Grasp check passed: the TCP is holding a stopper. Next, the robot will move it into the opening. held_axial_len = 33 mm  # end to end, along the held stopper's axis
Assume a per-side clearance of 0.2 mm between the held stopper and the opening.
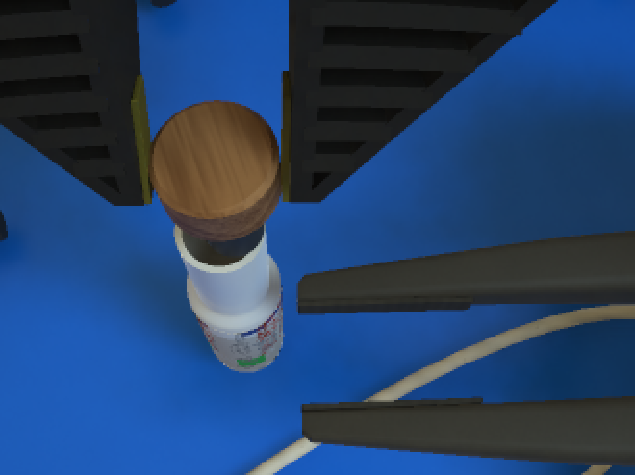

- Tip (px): (234, 228)
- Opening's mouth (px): (219, 229)
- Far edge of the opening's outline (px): (211, 195)
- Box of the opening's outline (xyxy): [181, 194, 257, 266]
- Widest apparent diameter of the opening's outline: 77 px
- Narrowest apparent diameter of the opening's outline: 71 px
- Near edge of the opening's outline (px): (227, 265)
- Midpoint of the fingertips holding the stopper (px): (217, 188)
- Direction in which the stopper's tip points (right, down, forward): [0.08, 0.17, 0.98]
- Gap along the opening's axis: 1.4 mm
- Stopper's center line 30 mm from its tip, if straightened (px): (221, 161)
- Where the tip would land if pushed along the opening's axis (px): (235, 231)
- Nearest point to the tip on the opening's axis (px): (219, 227)
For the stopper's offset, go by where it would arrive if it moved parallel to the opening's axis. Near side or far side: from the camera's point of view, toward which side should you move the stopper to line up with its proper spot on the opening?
Far side
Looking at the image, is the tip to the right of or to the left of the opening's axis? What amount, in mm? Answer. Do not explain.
Right, 2.8 mm
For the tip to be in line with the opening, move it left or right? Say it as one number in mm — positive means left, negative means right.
2.8
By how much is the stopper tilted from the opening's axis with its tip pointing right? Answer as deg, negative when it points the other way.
2
